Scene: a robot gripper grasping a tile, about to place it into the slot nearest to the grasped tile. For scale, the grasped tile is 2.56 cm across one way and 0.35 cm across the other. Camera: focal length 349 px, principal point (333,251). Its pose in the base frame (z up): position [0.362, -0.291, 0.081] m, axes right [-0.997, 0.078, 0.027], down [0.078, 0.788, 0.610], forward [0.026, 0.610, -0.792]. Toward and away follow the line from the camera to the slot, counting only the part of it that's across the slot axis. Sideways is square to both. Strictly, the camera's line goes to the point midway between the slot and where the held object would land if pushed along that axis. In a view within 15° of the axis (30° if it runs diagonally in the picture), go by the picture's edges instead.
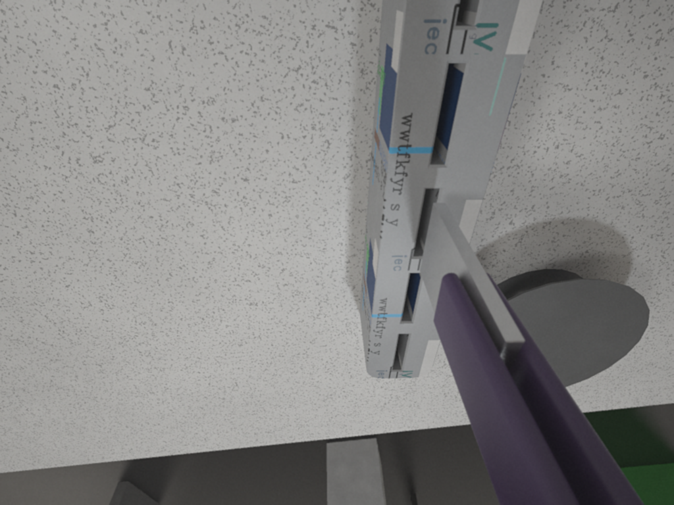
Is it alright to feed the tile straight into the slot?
Yes. It's lined up and straight, so push it straight in.

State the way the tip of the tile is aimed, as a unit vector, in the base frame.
[0.00, 0.01, -1.00]

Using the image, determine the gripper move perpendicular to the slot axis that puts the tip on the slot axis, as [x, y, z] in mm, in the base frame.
[0.0, -0.1, 0.0]

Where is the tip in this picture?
(431,238)

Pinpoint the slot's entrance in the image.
(426,225)

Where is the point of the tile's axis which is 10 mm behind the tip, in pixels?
(440,258)

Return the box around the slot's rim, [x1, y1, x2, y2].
[413, 189, 440, 257]

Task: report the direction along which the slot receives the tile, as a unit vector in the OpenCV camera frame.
[-0.03, -0.61, 0.79]

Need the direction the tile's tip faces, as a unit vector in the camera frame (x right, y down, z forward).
[-0.03, -0.60, 0.80]

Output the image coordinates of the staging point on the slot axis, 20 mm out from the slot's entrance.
(442,265)

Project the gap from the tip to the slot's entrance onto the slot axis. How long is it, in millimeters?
7 mm

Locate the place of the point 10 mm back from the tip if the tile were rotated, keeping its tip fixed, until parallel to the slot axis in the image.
(440,258)

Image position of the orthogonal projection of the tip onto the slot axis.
(431,238)

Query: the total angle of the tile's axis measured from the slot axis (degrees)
1
